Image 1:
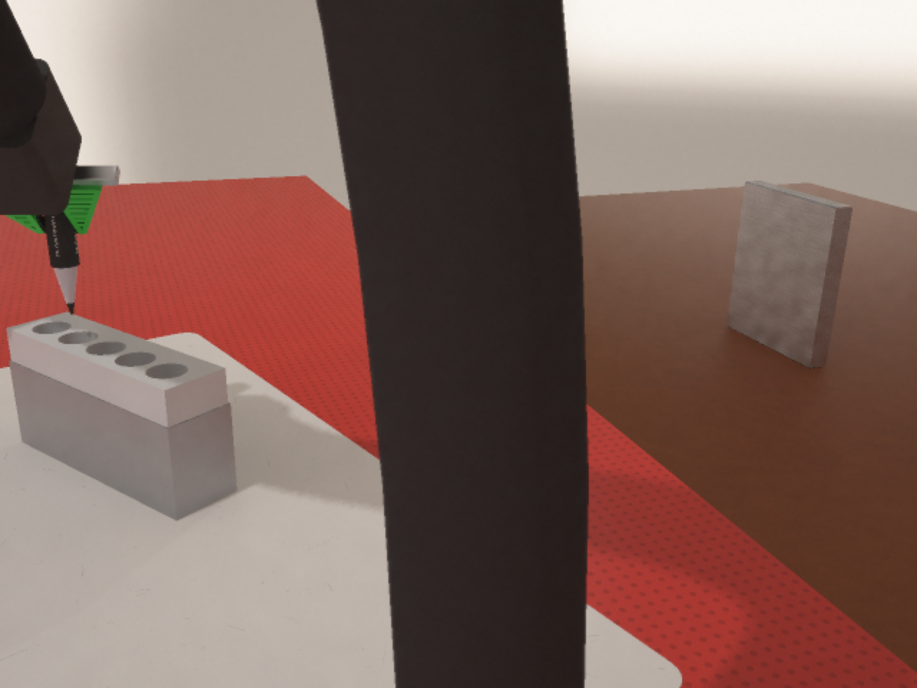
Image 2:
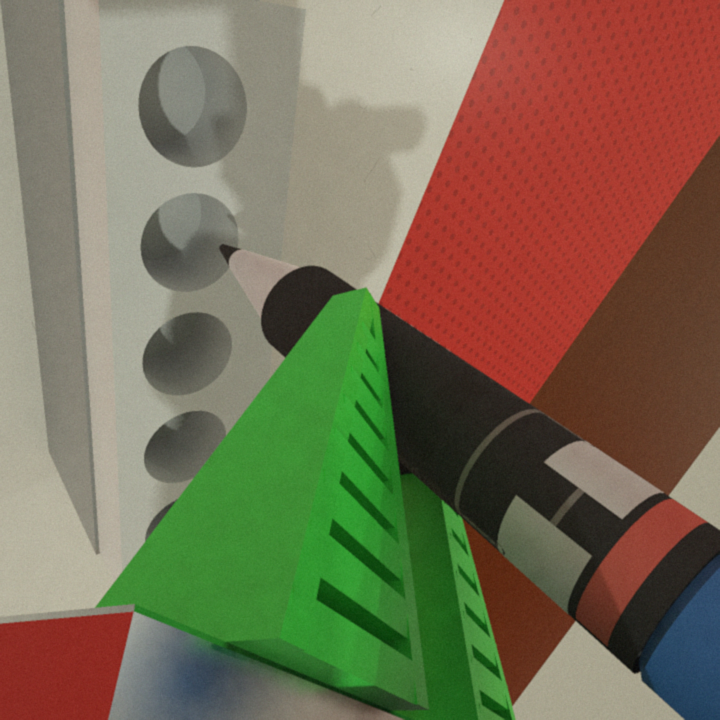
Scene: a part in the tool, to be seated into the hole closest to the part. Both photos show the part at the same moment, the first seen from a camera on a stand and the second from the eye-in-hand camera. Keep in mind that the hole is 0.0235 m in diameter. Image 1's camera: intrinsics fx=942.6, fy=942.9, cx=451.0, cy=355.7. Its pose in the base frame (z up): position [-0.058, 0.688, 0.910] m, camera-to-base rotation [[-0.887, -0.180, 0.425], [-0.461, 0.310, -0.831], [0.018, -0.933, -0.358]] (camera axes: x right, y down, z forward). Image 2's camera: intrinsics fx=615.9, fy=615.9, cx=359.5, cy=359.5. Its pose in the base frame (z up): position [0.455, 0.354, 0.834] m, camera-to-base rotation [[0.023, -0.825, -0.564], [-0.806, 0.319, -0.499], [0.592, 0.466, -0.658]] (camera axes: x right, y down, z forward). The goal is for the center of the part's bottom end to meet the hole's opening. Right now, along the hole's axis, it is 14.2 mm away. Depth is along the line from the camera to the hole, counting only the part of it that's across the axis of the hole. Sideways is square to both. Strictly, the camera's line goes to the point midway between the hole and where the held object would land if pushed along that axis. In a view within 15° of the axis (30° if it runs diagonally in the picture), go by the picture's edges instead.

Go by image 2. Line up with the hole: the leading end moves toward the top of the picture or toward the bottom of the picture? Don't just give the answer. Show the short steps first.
Leading end at (222, 247), hole at (191, 244)
Gap along the axis ≈ 14.2 mm
Pushed straight in, it lands at (194, 225)
Its miss has a component of 16.0 px toward the top of the picture
Scale that way ≈ 4.42 px/mm
Offset = 16.0 / 4.42 = 3.6 mm
Answer: down
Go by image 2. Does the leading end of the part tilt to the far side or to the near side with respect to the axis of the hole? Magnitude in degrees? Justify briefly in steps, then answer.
If it were straight, the part would be seen about 33° from end-on
It's seen about 33° from end-on
Its rear end leans 33 - 33 = 0°
Answer: 0°
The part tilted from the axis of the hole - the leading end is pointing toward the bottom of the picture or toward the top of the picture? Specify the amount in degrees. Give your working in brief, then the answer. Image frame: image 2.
Leading end at (222, 247)
50 mm back along its center line: (365, 358)
If it were straight, that would be at (365, 358)
The difference has a component of 0.0 px toward the top of the picture
At about 6.41 px/mm, that's 0.0 / 6.41 = 0.0 mm
Its rear end leans asin(0.0 / 50) = 0° that way
Answer: 0°
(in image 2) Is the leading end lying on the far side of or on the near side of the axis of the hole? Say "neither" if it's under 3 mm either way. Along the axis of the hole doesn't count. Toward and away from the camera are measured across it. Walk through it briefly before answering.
Image 2: leading end at (222, 247), hole at (191, 244)
Image 1: leading end at (71, 314), hole at (78, 337)
Let g be the gap along the axis, d the offset away from image 2's camera, and s the offset downward in image 2
s ≈ -3.6 mm
In image 2 it looks 5.1 mm out along the axis: 0.51 g + 0.86 d + 0.02 s = 5.1
In image 1 it looks 14.8 mm out along the axis: 0.95 g - 0.05 d - 0.32 s = 14.8
Solving: g = 14.2 mm, d = -2.4 mm
Answer: neither
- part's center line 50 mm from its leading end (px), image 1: (61, 234)
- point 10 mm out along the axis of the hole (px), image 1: (76, 322)
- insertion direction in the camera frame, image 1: [-0.02, 0.93, 0.36]
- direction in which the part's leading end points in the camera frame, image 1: [-0.02, 0.93, 0.36]
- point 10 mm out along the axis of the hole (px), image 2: (210, 260)
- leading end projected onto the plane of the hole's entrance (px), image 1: (74, 336)
